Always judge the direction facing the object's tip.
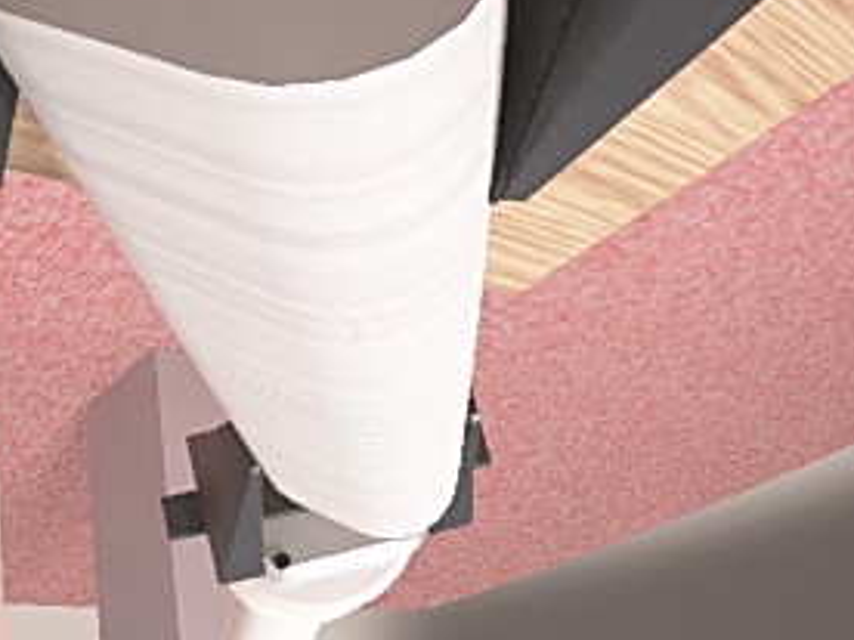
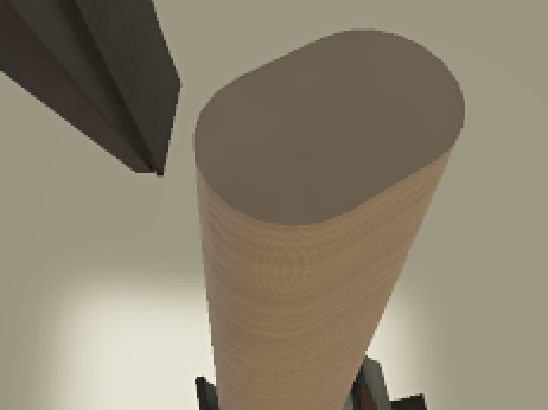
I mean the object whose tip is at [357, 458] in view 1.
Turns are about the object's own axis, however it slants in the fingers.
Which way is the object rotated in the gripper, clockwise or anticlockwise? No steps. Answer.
Anticlockwise

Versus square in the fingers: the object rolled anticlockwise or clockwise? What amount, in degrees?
25° anticlockwise
